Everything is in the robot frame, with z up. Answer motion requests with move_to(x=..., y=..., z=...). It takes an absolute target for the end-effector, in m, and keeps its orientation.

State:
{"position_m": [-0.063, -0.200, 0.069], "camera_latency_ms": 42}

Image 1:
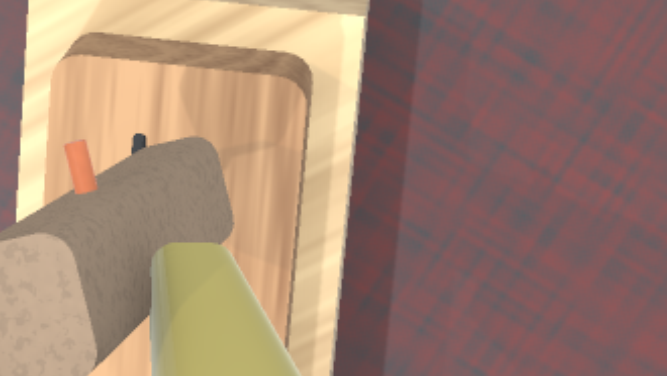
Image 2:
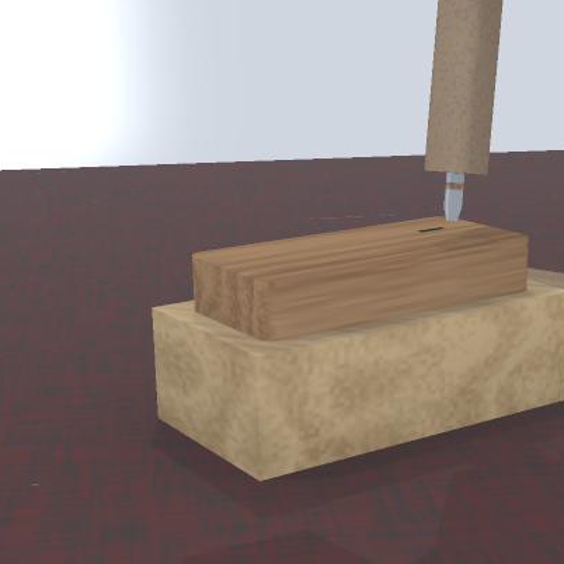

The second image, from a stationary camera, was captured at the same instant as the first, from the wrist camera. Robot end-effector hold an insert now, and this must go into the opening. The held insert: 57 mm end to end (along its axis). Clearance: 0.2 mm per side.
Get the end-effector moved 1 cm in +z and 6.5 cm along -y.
move_to(x=-0.063, y=-0.265, z=0.079)
